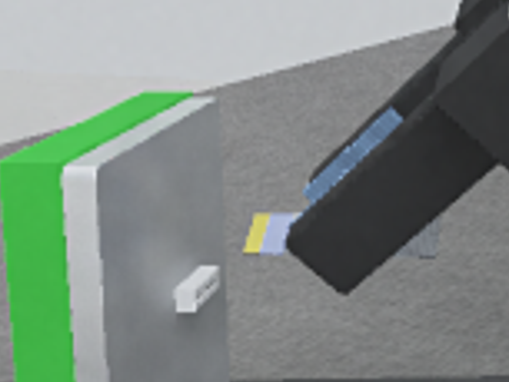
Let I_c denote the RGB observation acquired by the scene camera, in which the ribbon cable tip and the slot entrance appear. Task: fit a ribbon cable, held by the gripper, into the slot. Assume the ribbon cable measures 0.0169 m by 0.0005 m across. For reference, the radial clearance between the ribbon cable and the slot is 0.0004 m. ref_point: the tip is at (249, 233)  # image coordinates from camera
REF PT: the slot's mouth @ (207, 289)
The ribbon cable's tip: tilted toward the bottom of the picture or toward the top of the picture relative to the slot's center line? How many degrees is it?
1° down
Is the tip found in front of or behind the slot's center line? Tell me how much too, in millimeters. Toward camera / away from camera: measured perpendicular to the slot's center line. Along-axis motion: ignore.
Can't tell exactly from this view: probably between 4.0 mm behind and 16.0 mm behind. I'd look again from closer, or from another side.
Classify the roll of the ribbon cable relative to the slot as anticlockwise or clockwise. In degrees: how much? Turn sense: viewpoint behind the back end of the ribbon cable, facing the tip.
22° anticlockwise
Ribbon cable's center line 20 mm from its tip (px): (327, 235)
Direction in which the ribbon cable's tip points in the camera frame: [-0.96, -0.04, 0.27]
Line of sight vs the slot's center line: 73°
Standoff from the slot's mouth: 8.0 mm
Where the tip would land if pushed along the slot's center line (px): (219, 232)
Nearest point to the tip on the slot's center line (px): (238, 290)
